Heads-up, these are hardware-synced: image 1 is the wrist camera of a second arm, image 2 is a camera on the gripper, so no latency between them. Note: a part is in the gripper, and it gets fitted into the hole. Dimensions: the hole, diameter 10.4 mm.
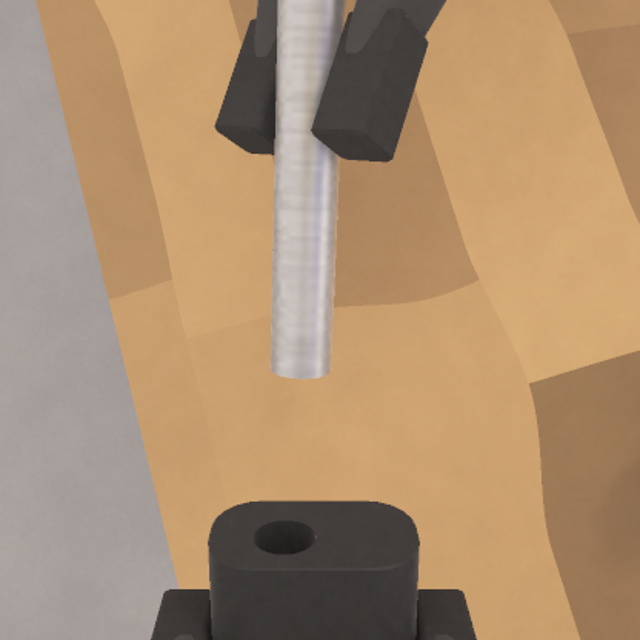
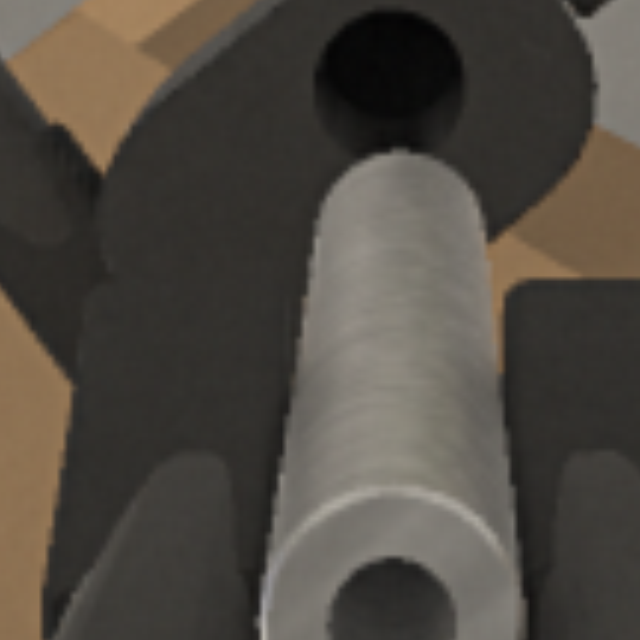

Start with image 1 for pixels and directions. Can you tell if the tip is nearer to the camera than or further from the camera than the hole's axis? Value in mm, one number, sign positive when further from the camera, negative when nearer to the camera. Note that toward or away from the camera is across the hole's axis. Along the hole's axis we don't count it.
4.6

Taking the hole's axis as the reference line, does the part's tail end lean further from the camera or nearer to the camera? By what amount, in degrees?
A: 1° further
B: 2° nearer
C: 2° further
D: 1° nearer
C

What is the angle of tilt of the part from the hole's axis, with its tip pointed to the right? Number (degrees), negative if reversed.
-2
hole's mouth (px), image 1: (284, 536)
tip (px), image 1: (300, 369)
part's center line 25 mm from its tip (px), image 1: (305, 213)
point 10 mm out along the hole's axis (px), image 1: (283, 482)
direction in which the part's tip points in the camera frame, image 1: [-0.03, 0.97, 0.24]
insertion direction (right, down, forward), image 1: [0.00, 0.96, 0.28]
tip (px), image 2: (400, 238)
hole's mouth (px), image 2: (389, 87)
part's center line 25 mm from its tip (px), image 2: (398, 347)
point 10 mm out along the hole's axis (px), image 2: (388, 105)
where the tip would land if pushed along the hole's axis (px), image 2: (401, 169)
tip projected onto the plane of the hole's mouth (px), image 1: (301, 522)
